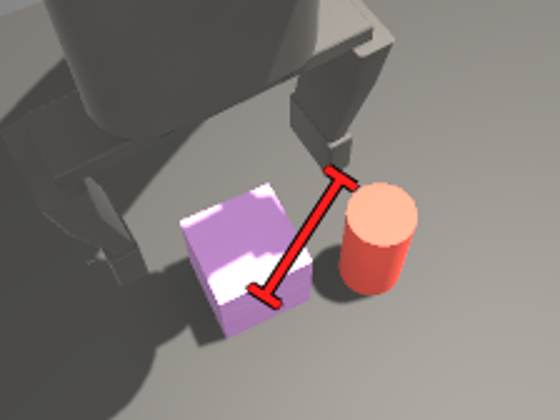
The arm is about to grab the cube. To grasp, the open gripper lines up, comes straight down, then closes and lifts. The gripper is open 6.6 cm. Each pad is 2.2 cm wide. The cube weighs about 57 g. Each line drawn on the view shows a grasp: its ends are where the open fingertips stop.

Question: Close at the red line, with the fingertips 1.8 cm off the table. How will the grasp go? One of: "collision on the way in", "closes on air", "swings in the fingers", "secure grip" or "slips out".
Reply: collision on the way in
